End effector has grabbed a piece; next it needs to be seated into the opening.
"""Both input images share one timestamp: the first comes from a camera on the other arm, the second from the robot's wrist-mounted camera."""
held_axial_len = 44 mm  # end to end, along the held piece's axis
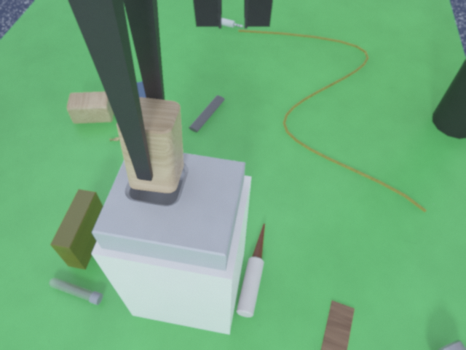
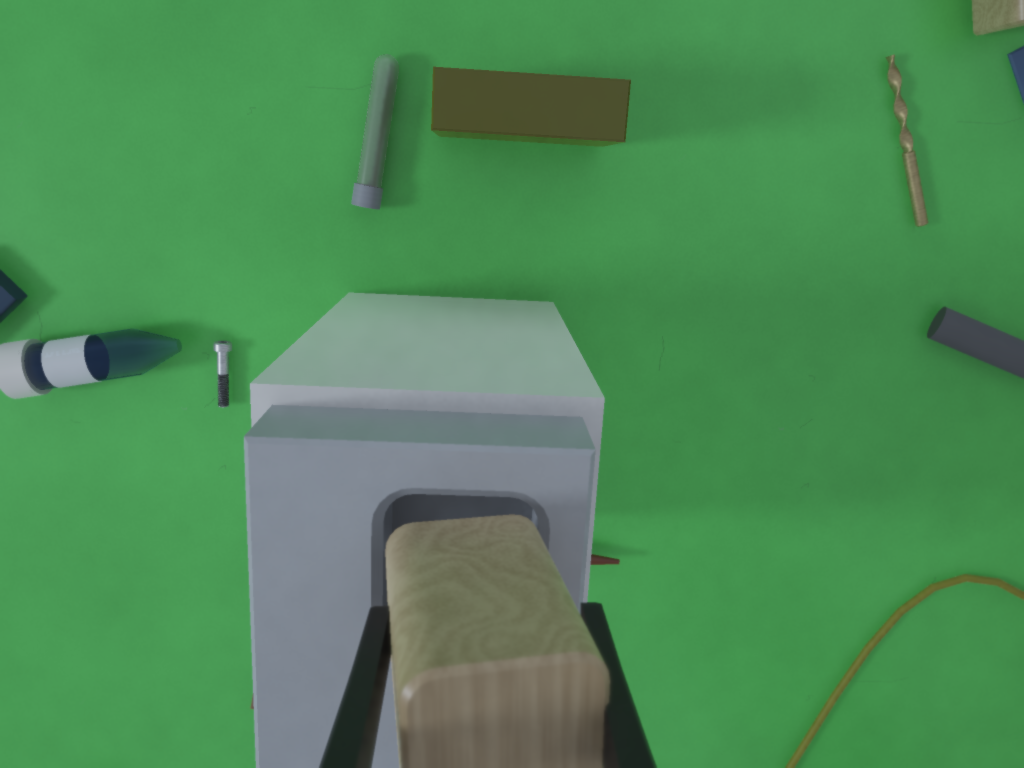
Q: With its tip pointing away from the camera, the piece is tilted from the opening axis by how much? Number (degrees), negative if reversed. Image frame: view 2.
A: 0
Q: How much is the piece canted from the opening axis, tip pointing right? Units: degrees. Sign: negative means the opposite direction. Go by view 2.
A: -9
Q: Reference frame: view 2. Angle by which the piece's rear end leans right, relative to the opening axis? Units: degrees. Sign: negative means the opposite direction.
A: 9
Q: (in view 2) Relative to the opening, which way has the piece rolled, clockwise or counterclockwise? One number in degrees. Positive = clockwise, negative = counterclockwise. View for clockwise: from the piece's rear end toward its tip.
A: -3
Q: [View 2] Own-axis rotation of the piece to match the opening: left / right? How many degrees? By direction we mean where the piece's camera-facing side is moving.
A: right, 3°
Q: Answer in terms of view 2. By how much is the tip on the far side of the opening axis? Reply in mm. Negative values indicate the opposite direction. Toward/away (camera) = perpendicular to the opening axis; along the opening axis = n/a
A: 0
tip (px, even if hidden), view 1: [157, 174]
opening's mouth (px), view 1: [157, 180]
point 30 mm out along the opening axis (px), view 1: [149, 147]
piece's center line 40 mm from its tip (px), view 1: [150, 119]
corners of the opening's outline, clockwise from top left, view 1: [141, 157], [187, 164], [174, 204], [125, 196]
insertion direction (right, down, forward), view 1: [-0.02, 0.58, 0.81]
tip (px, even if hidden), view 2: [463, 585]
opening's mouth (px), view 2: [459, 571]
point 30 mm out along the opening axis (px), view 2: [453, 668]
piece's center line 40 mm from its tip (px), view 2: [502, 735]
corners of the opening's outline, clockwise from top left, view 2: [382, 497], [541, 502], [531, 641], [381, 637]
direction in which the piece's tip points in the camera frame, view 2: [-0.19, -0.26, 0.95]
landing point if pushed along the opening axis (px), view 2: [464, 573]
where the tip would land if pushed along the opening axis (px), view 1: [158, 179]
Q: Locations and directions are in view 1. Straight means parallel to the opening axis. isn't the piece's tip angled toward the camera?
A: yes
